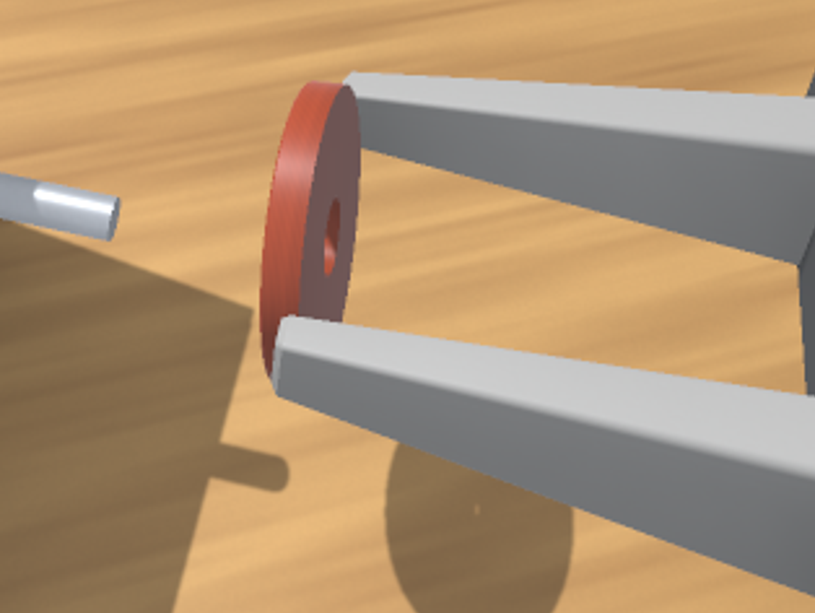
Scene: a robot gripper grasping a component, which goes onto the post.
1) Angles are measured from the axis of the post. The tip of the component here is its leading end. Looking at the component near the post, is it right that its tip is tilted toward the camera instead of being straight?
No

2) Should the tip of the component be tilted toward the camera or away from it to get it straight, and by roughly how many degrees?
Toward the camera, 7°

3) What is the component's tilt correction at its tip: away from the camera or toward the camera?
The tip needs 7° toward the camera.

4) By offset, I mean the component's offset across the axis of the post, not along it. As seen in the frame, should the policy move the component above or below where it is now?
Below

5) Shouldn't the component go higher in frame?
No

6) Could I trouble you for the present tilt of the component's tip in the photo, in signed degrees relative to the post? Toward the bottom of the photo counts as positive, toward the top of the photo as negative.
+4°

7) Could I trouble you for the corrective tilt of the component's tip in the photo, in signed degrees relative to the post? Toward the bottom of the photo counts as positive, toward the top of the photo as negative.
-4°
